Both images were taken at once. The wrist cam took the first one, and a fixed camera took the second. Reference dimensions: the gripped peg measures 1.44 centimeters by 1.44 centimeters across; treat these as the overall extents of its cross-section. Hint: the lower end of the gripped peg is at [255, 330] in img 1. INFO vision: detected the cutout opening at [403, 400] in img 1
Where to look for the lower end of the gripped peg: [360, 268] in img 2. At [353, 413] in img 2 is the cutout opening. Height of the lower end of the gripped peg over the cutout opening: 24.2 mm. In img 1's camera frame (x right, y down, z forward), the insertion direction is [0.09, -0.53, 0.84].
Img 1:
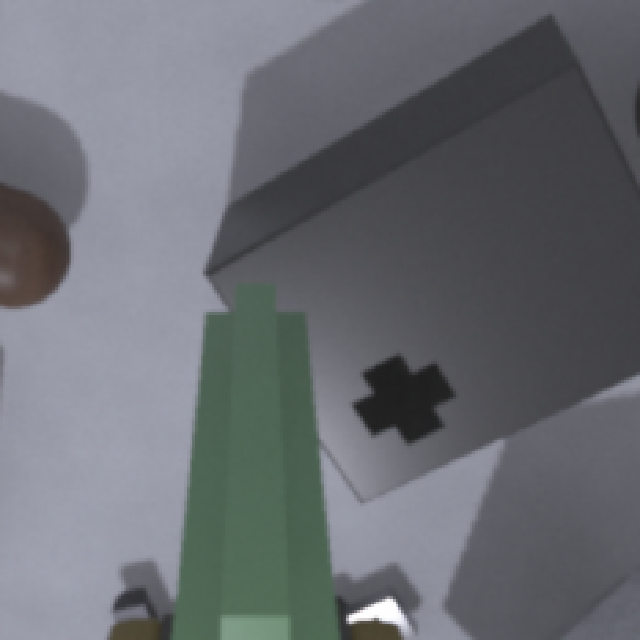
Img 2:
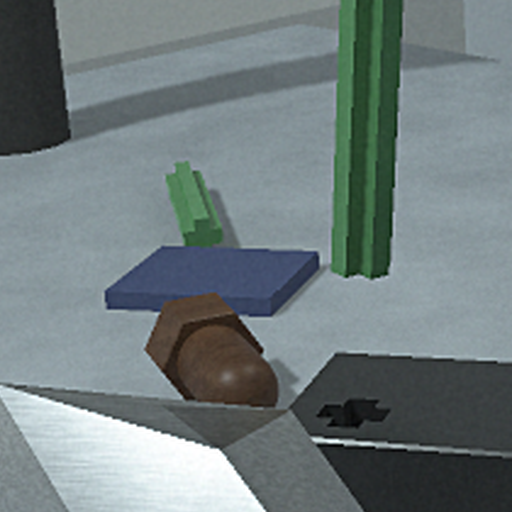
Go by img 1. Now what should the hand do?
Tilt the gripped peg's rear end 5° left and 4° to the far side, pivoting on its tip. Turn it 32° counterclockwise, as seen from its rear end. Shift the gripped peg 24.0 mm right and 22.4 mm to the far side. Then slide it straight in.
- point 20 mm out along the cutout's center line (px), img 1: [404, 460]
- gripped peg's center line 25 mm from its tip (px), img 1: [255, 402]
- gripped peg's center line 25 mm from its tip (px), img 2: [364, 171]
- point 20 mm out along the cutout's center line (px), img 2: [347, 333]
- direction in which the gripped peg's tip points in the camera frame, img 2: [-0.02, 0.91, 0.41]
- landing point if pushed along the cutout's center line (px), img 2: [367, 359]
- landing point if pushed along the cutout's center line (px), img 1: [269, 267]
